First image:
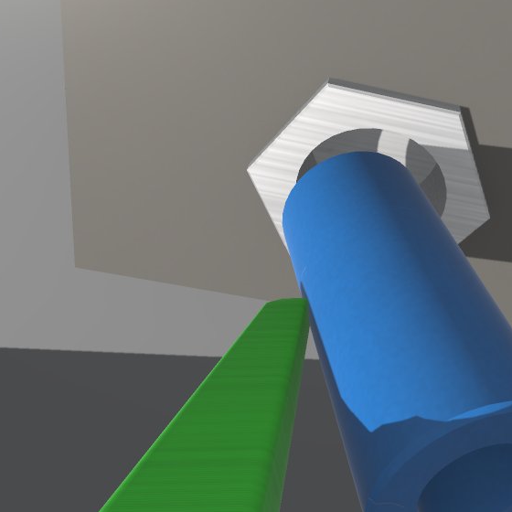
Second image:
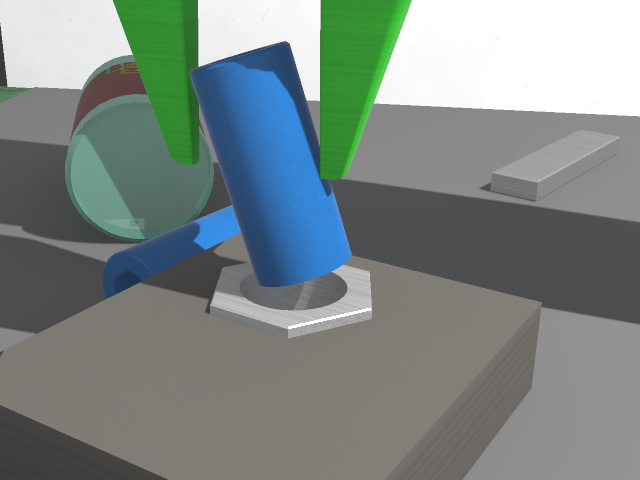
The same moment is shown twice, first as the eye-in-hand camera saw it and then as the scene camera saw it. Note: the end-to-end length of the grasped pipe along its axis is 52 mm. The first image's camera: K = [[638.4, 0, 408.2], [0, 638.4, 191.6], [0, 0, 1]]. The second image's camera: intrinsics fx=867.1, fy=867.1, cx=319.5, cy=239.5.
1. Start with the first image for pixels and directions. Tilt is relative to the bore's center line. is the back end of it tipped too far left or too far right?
right
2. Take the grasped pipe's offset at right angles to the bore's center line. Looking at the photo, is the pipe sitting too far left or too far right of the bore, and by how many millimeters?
Too far left, 2.7 mm
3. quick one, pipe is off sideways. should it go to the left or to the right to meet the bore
to the right
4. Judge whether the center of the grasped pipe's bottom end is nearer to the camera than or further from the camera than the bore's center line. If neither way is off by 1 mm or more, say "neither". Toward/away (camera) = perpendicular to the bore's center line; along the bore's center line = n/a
neither
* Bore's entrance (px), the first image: [371, 195]
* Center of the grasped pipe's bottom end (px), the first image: [353, 214]
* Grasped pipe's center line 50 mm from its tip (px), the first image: [469, 469]
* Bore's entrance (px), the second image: [293, 286]
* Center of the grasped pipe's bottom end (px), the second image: [304, 266]
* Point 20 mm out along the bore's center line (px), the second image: [294, 209]
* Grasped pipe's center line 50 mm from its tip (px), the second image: [241, 65]
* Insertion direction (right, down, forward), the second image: [-0.02, 0.93, 0.37]
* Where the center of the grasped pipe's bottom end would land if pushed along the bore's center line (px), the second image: [303, 288]
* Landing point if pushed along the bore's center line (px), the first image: [355, 196]
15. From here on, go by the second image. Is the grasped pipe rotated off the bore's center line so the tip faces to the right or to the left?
Right
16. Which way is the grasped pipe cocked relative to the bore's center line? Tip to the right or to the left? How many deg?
Right, 17.2 degrees
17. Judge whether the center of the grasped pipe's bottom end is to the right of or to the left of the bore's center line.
Right
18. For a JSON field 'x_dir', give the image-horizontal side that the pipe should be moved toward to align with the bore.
left
